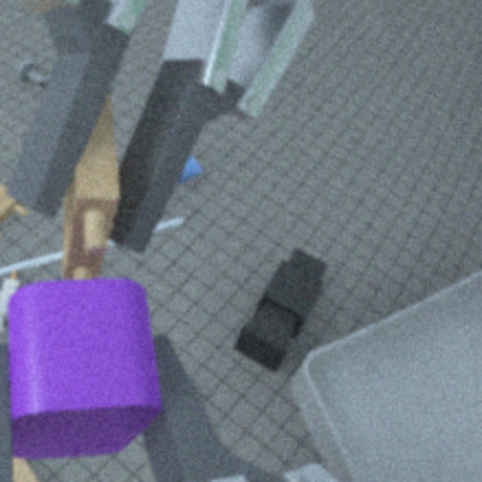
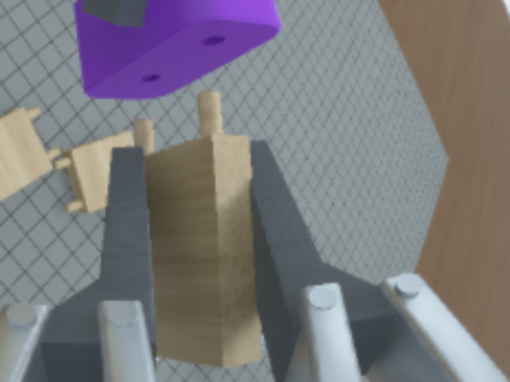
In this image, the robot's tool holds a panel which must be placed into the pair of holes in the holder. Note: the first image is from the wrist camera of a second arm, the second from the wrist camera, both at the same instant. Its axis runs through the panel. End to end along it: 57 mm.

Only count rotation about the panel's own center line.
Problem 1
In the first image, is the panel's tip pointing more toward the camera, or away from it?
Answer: Toward
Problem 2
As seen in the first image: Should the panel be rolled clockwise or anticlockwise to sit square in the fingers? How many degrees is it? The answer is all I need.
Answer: 31 deg clockwise
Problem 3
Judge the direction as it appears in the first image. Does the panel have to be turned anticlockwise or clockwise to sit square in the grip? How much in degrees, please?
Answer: 31 deg clockwise
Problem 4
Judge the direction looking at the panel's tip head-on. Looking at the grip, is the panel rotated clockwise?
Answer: No
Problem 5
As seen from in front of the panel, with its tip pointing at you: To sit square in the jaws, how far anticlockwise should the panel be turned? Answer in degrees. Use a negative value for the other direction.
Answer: -31
